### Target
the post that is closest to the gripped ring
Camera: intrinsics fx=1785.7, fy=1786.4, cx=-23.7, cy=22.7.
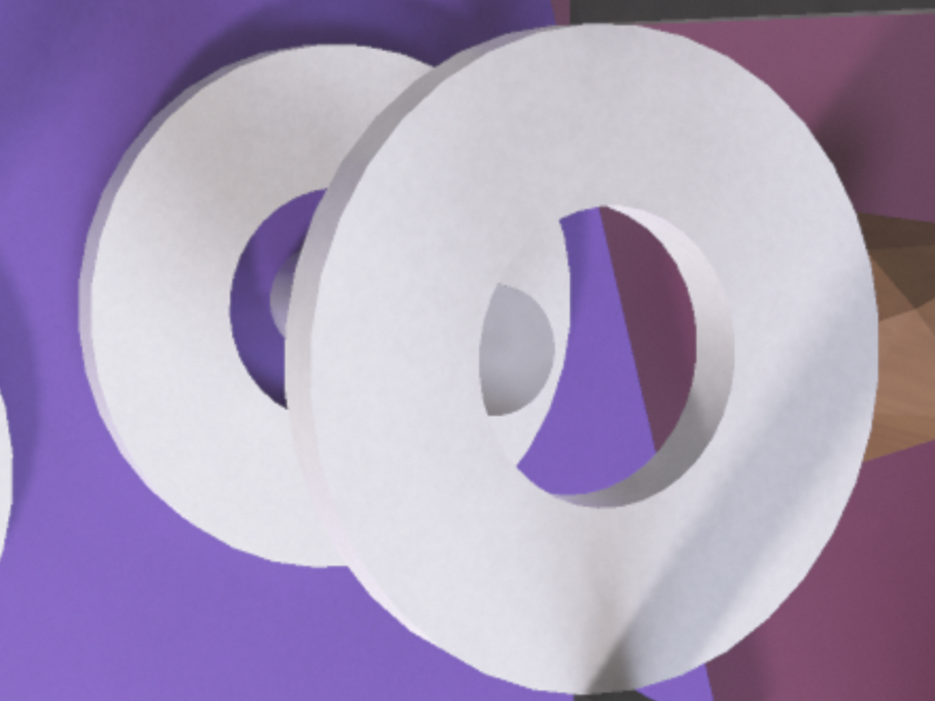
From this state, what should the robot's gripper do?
Swing the gripped ring's back end 3° towards the camera, pivoting on its leading end. Then slide it straight on.
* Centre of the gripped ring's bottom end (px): (575, 348)
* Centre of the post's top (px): (496, 350)
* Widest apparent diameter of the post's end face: 131 px
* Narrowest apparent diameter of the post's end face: 117 px
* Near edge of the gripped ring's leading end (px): (294, 268)
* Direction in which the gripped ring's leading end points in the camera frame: [-0.29, 0.03, 0.96]
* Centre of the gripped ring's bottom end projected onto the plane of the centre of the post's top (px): (530, 336)
